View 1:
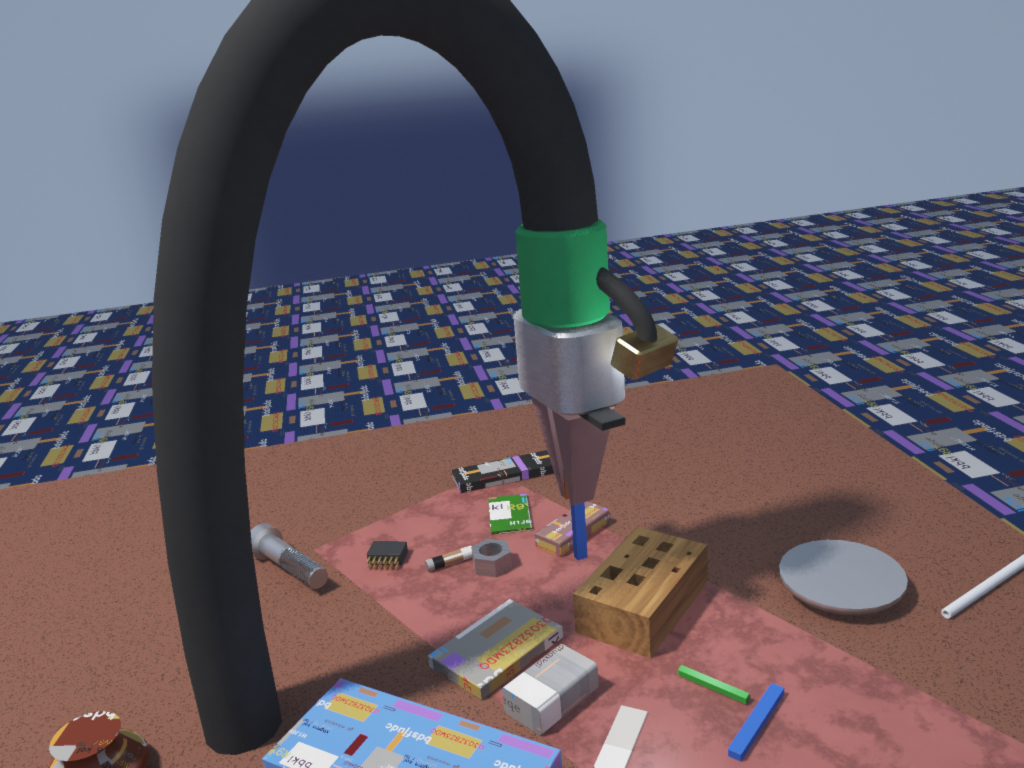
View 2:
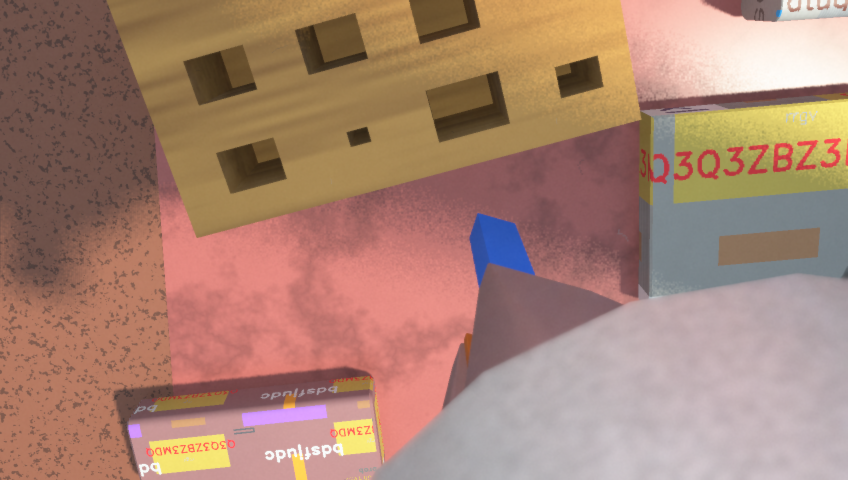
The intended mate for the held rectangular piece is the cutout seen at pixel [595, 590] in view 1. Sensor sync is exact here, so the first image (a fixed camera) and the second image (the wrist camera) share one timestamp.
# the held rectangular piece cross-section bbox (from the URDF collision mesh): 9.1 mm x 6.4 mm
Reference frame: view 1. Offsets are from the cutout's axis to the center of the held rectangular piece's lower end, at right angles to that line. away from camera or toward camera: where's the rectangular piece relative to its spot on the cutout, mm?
away from camera, 38 mm
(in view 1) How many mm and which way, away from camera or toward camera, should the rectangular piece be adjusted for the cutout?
38 mm toward the camera.
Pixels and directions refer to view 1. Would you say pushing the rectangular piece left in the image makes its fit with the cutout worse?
Yes
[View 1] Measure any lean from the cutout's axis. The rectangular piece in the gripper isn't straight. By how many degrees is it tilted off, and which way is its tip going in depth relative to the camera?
2°, tip toward the camera
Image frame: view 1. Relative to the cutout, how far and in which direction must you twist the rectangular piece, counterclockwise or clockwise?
Twist it 31° counterclockwise.
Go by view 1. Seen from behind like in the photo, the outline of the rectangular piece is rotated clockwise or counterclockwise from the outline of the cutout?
clockwise
